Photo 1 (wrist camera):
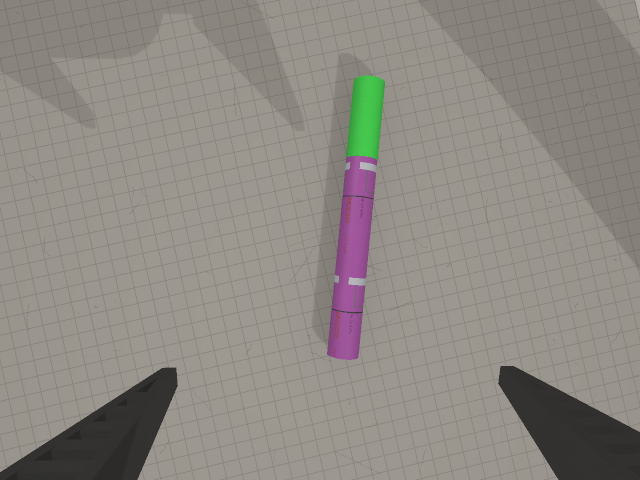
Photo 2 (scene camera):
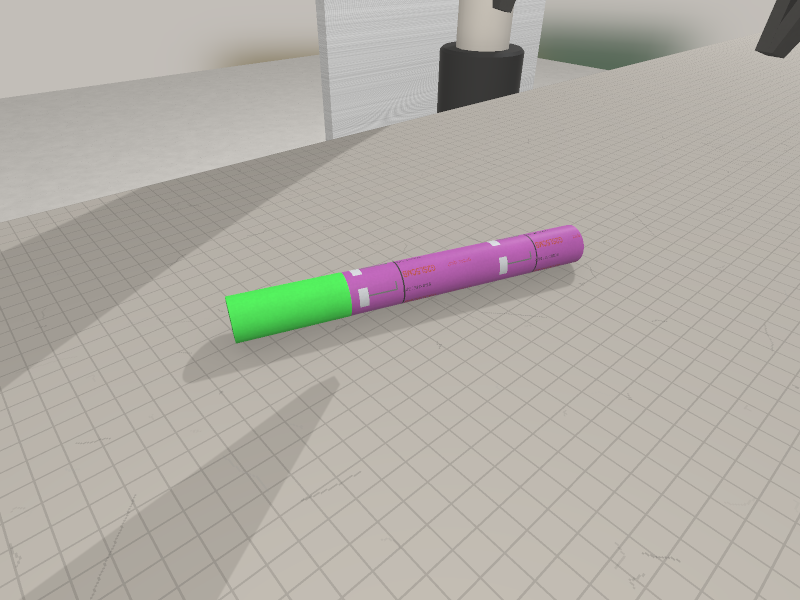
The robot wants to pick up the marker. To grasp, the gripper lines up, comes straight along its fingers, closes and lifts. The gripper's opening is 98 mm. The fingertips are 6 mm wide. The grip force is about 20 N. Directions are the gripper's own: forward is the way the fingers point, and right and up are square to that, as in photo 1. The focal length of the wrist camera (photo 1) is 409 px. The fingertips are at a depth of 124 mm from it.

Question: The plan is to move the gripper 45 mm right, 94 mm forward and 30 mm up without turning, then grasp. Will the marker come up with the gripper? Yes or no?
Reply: Yes

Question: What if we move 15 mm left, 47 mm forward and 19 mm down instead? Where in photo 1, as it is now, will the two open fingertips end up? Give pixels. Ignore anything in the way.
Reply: (178, 353) and (408, 352)

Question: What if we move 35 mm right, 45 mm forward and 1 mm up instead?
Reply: (296, 311) and (532, 310)

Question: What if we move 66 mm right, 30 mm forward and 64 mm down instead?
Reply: (371, 473) and (604, 470)

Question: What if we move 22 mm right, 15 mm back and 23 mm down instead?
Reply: (244, 479) and (588, 475)
